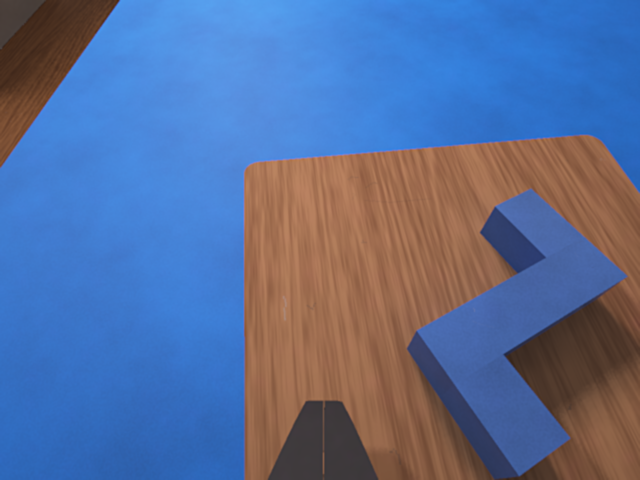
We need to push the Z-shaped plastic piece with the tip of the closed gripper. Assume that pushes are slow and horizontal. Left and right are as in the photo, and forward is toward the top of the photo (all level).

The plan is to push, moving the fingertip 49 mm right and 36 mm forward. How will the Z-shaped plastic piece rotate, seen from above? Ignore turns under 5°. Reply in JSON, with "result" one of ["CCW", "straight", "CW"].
{"result": "CW"}
